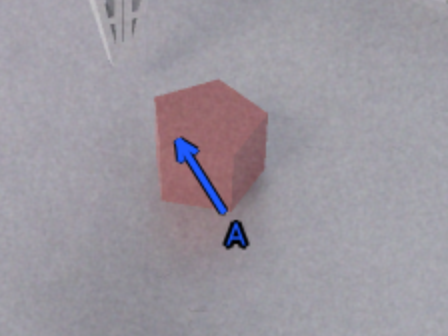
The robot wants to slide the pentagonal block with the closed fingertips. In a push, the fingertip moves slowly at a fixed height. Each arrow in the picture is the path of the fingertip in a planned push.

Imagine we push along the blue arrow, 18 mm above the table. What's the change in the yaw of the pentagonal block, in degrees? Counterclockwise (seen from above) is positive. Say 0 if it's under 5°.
-22
